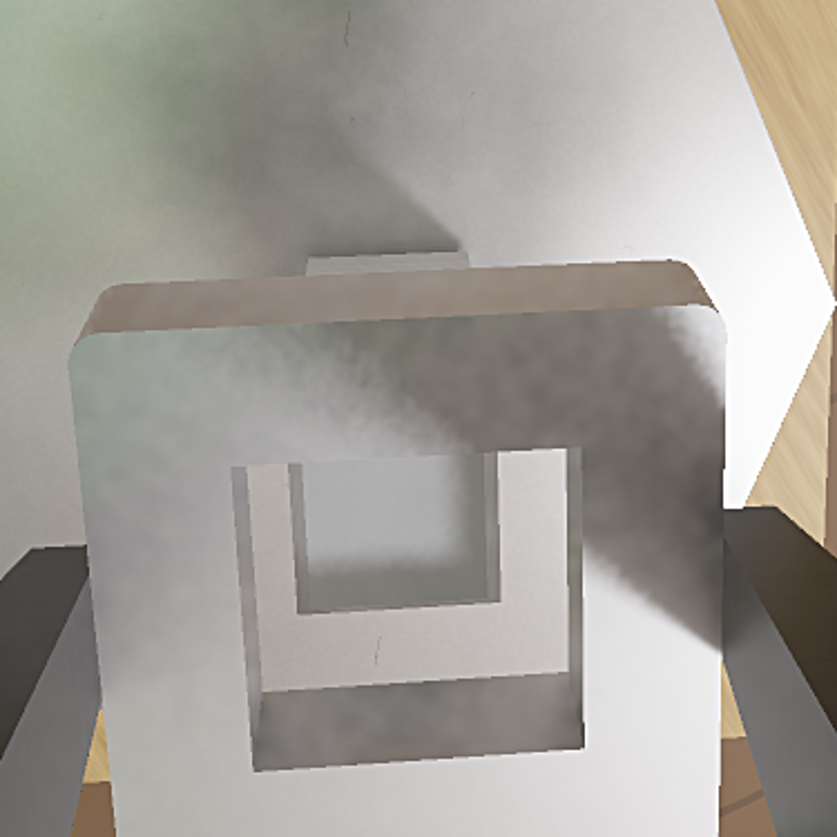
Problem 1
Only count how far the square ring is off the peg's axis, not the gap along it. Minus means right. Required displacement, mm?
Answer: 2 mm
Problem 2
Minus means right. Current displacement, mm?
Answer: -2 mm
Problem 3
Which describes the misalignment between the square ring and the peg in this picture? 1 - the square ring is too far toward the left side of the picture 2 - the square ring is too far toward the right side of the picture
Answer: 2
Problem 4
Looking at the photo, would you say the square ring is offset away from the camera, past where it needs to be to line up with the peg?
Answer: No
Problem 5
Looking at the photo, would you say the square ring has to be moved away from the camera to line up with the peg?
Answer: Yes
